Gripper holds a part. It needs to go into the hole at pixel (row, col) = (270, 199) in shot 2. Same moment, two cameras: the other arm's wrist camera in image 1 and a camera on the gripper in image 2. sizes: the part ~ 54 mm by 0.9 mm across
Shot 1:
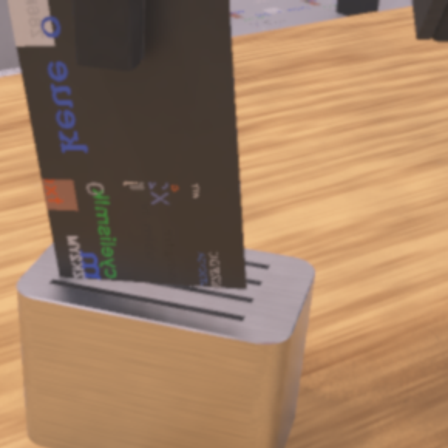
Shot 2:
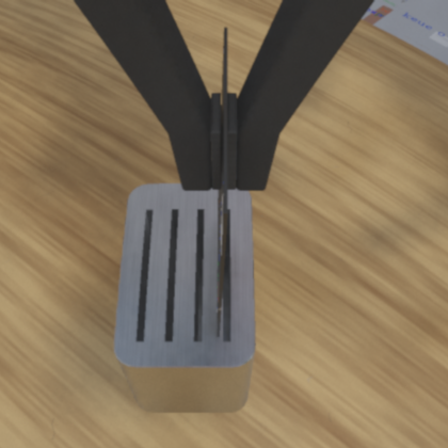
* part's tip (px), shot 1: [150, 282]
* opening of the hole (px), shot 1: [156, 282]
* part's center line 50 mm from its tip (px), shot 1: [127, 102]
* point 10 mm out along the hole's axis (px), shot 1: [156, 250]
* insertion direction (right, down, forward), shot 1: [-0.01, 0.81, 0.58]
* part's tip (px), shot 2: [218, 264]
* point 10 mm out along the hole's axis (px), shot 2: [198, 255]
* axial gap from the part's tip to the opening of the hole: 4 mm
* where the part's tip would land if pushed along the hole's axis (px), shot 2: [218, 269]
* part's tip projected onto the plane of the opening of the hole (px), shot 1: [149, 294]
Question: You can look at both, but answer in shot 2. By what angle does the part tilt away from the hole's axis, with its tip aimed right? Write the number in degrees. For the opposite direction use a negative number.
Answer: -1
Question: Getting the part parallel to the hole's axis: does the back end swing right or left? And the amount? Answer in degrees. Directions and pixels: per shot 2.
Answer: left, 1°
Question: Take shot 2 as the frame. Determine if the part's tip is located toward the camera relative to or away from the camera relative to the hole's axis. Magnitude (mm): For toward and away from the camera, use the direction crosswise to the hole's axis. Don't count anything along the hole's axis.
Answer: 0 mm
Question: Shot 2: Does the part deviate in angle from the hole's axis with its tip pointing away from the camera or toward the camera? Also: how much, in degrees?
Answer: away, 8°
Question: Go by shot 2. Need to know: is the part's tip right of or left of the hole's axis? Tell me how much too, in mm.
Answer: right, 7 mm
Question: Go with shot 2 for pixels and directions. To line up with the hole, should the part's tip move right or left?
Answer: left
